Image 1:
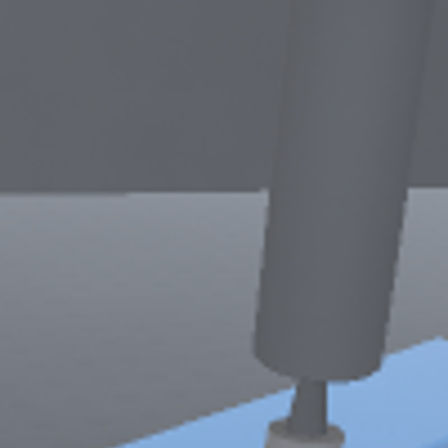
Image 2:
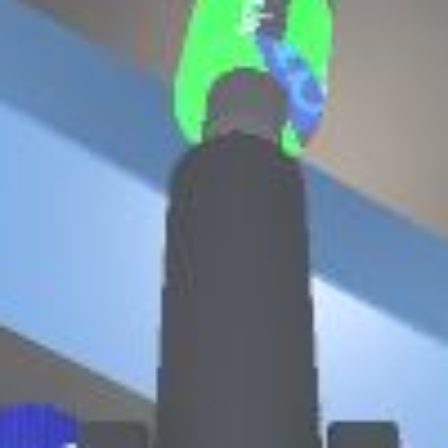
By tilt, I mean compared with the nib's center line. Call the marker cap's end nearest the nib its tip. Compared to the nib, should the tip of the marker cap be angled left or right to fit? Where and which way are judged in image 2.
Right.
